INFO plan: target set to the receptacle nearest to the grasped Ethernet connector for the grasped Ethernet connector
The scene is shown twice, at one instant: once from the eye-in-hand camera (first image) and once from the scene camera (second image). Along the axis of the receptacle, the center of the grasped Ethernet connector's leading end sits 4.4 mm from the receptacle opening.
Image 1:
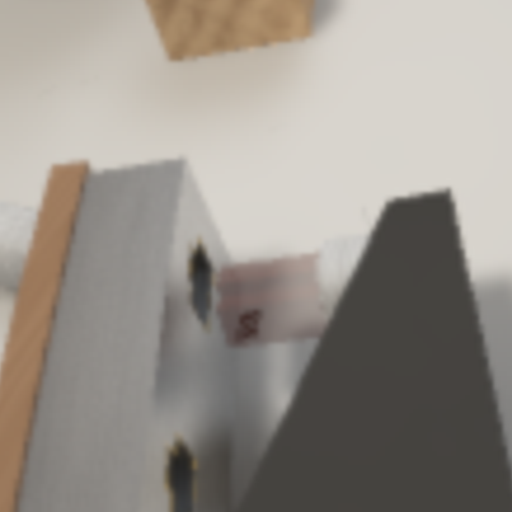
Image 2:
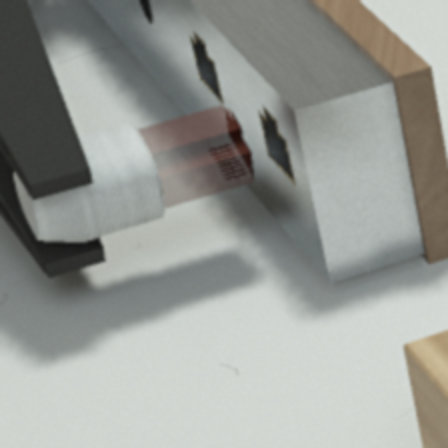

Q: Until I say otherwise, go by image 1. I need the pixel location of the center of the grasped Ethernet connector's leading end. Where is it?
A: [228, 307]
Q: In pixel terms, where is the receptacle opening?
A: [202, 284]
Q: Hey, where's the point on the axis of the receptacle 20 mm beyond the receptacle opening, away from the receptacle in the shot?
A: [333, 266]
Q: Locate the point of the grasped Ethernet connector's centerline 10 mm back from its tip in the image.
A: [295, 298]
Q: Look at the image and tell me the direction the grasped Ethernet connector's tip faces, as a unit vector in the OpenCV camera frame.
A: [-0.98, 0.17, 0.05]
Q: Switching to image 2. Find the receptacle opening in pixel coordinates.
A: [277, 147]
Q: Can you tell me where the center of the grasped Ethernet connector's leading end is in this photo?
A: [239, 143]
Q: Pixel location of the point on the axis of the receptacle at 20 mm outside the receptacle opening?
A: [154, 184]
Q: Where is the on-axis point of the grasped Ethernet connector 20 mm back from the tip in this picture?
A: [117, 179]
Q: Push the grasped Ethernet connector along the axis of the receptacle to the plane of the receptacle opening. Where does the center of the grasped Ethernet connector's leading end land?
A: [266, 135]
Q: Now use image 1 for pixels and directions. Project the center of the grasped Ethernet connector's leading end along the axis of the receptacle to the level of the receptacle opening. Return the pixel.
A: [199, 311]
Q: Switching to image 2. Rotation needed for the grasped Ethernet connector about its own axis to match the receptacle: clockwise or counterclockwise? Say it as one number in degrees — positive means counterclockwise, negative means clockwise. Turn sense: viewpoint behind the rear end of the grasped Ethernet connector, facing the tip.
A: +19
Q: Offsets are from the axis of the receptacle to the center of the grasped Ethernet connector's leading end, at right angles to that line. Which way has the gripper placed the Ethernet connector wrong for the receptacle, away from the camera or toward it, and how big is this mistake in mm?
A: Away from the camera, 5 mm.
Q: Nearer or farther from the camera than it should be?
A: farther
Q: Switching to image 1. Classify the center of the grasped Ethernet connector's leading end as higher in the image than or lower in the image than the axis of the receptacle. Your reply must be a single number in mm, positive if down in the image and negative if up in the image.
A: +4
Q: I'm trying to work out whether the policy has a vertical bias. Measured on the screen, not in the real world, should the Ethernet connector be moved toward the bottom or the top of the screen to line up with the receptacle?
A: Top
